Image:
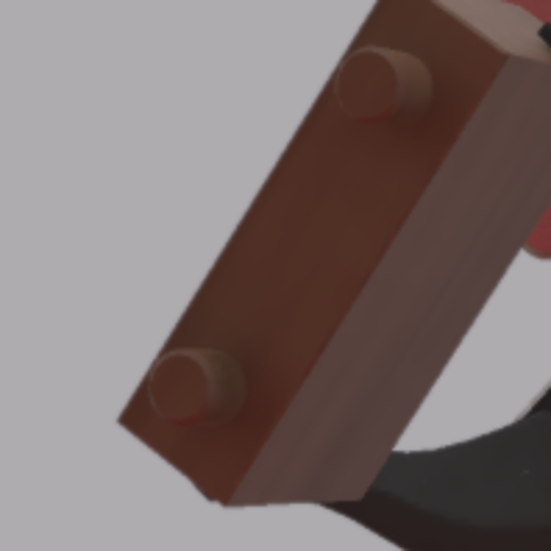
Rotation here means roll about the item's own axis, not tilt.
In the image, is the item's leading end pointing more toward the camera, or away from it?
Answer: toward
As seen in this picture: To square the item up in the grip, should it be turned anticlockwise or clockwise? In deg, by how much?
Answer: clockwise, 9.4°
